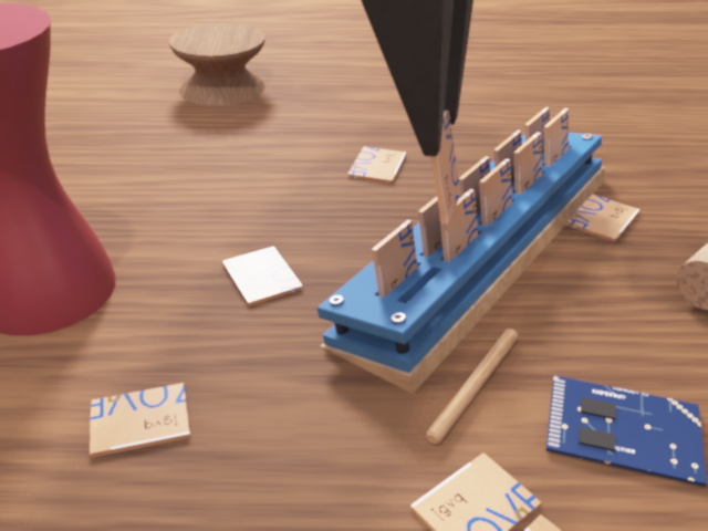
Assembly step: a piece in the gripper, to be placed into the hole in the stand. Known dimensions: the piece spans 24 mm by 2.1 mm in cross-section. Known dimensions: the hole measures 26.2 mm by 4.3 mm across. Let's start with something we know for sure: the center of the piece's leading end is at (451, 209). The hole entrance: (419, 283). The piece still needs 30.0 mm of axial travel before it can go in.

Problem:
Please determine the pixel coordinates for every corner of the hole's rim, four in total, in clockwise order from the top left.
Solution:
(395, 300), (433, 266), (442, 268), (405, 303)
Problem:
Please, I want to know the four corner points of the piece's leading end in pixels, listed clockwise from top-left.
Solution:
(455, 195), (461, 194), (447, 224), (441, 224)
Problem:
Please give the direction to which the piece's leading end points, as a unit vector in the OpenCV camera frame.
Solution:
[0.20, 0.87, 0.45]
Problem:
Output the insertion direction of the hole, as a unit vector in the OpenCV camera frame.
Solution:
[0.15, 0.85, 0.50]
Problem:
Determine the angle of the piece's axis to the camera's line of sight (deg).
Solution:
66°
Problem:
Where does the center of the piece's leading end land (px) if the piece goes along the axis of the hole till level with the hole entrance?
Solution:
(458, 281)
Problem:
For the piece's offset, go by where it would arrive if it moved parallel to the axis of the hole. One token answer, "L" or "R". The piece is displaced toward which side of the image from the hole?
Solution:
R
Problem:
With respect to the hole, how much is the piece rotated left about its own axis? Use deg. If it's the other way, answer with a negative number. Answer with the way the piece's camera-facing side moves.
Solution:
-18
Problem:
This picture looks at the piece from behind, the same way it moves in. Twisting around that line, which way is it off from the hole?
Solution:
Counterclockwise.
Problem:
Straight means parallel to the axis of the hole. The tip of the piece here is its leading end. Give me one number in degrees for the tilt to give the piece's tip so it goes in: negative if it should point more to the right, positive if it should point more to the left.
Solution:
+3°
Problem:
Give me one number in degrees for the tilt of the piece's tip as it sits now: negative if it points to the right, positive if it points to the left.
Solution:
-3°
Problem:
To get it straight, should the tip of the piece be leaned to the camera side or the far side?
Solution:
Lean it 2° to the far side.
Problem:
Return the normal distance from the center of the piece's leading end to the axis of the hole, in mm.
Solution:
14.5 mm
